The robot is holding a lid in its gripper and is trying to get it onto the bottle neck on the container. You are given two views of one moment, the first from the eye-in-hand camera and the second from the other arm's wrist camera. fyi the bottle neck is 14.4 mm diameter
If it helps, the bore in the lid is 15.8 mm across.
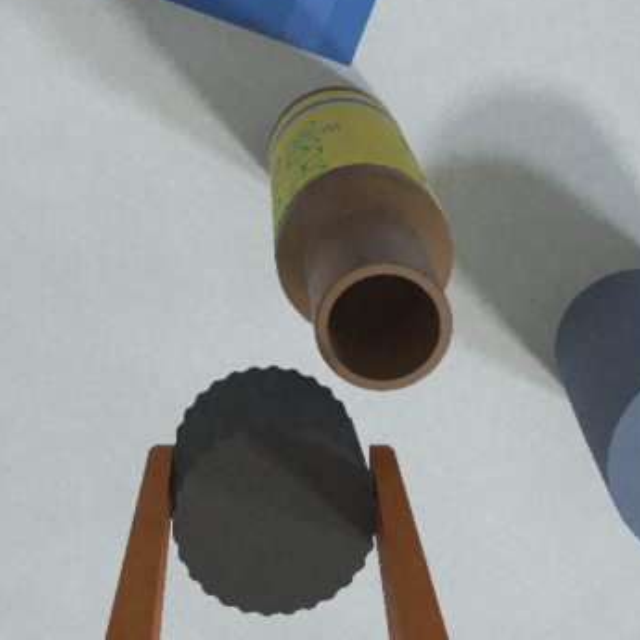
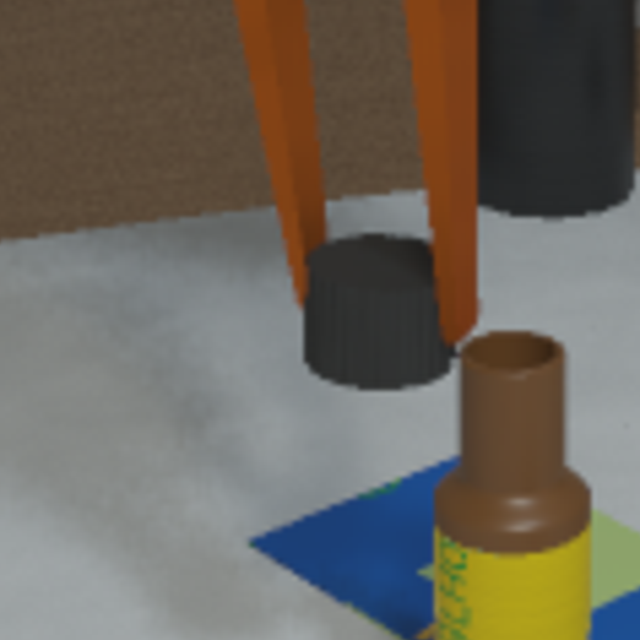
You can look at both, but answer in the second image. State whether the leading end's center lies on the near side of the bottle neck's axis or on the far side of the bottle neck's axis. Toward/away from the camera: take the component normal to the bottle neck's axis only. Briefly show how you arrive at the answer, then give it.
The second image: leading end at (378, 358), bottle neck at (511, 351)
The first image: leading end at (265, 453), bottle neck at (383, 327)
Let g be the gap along the axis, d the offset away from the second image's camera, and s the offset to the right in the second image
s ≈ -17.3 mm
In the second image it looks -0.8 mm out along the axis: 0.91 g + 0.42 d + 0.01 s = -0.8
In the first image it looks 9.4 mm out along the axis: 0.4 g - 0.88 d - 0.24 s = 9.4
Solving: g = 1.7 mm, d = -5.2 mm
Answer: near side

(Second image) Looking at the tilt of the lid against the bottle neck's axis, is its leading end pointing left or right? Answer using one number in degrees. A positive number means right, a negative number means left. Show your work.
Leading end at (378, 358)
10 mm back along its center line: (381, 288)
If it were straight, that would be at (376, 288)
The difference has a component of 5.5 px right
At about 7.89 px/mm, that's 5.5 / 7.89 = 0.7 mm
Its rear end leans asin(0.7 / 10) = 4° that way, so its leading end points left
Answer: -4

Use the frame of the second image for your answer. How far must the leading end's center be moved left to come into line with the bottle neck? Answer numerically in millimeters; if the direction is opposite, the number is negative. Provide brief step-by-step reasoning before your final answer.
Leading end at (378, 358), bottle neck at (511, 351)
Gap along the axis ≈ 1.7 mm
Pushed straight on, it lands at (379, 370)
Its miss has a component of 132.9 px left
Scale that way ≈ 7.68 px/mm
Offset = 132.9 / 7.68 = 17.3 mm
Answer: -17.3
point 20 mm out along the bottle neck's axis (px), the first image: (408, 418)
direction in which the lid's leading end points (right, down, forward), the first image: [-0.06, -0.17, 0.98]
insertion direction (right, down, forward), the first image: [0.00, -0.20, 0.98]
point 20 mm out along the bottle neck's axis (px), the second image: (511, 210)
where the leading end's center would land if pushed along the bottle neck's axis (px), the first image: (265, 445)

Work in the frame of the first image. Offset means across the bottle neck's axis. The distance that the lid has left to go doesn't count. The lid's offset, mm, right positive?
-13.9 mm

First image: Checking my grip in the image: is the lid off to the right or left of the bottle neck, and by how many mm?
Left, 13.9 mm
